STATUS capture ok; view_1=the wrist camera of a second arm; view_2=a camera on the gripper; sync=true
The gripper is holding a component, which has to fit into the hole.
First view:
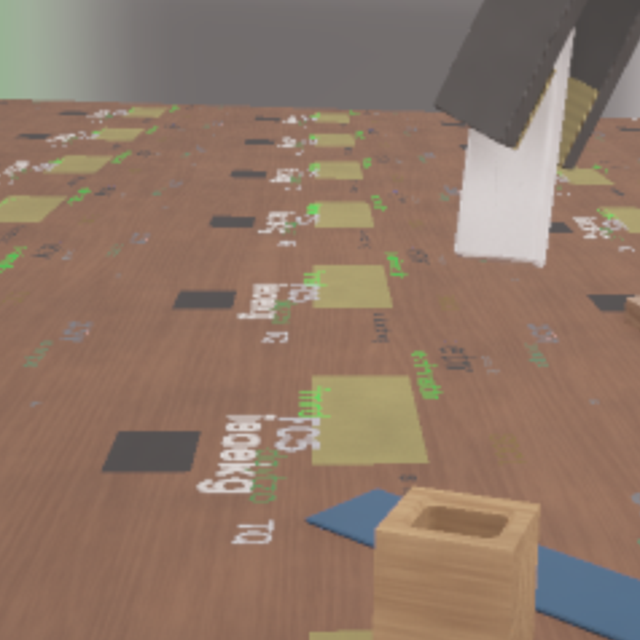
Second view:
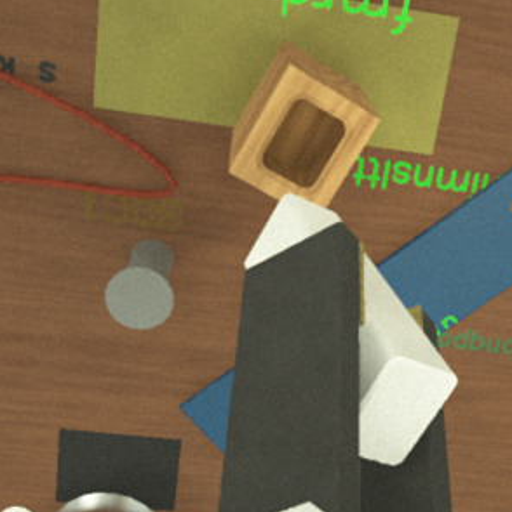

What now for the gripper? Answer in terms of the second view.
Swing the component's tail end 14° left and 9° up in the image, pivoting on its leading end. Shift the component 5.2 mm right and 4.6 mm up in the image. Then push it straight in.

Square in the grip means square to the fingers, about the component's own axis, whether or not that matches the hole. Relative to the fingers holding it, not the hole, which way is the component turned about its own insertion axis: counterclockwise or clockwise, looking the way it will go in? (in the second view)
Counterclockwise

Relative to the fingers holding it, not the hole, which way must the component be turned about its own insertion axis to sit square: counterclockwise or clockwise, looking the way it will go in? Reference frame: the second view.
Clockwise
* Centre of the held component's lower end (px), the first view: (499, 261)
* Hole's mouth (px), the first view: (460, 516)
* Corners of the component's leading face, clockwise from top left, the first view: (455, 254), (532, 262), (542, 267), (468, 259)
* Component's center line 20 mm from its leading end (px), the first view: (512, 162)
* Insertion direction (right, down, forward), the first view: [-0.04, 0.97, 0.25]
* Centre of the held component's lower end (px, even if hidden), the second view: (290, 239)
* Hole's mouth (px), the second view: (304, 145)
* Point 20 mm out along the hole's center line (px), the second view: (308, 166)
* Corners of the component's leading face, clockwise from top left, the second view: (286, 193), (335, 215), (295, 283), (245, 264)
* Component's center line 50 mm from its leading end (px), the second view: (387, 399)
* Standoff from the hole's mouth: 57.0 mm
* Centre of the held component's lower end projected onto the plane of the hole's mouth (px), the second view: (282, 165)
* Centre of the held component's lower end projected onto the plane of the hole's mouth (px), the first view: (487, 524)

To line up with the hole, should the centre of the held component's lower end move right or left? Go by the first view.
Left

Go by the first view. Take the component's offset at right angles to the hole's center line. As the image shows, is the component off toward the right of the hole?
Yes
